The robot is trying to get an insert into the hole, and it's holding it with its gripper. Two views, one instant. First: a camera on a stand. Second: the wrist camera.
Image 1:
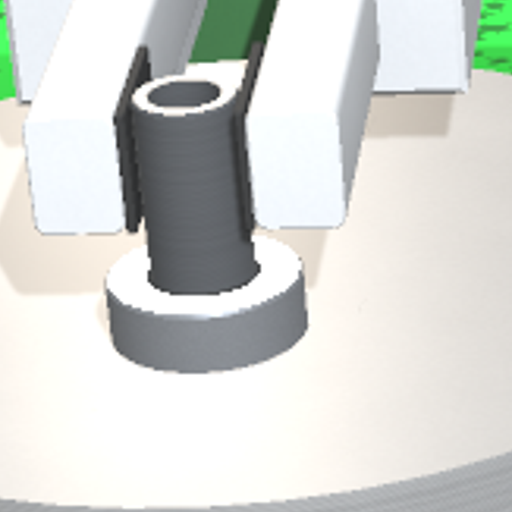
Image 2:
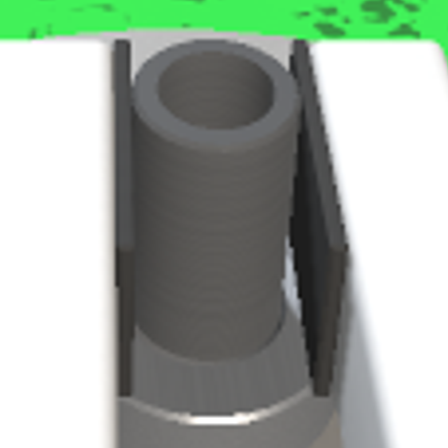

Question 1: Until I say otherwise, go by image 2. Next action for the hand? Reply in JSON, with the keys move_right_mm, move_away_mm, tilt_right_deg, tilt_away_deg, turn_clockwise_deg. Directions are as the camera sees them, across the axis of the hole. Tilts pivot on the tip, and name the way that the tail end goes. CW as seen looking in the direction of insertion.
{"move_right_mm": -0.1, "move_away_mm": 0.1, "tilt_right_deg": 0, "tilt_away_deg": 0, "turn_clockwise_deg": 0}
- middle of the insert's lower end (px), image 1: (203, 270)
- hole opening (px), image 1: (203, 272)
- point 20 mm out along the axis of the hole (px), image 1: (187, 118)
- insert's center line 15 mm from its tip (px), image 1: (190, 155)
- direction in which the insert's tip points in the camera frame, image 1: [0.05, 0.84, 0.54]
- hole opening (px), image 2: (203, 297)
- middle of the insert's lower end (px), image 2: (204, 297)
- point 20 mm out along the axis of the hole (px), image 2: (212, 117)
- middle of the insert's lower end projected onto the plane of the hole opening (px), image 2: (204, 299)
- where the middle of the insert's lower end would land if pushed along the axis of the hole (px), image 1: (203, 271)
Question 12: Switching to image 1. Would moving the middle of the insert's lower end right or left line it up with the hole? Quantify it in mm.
0 mm
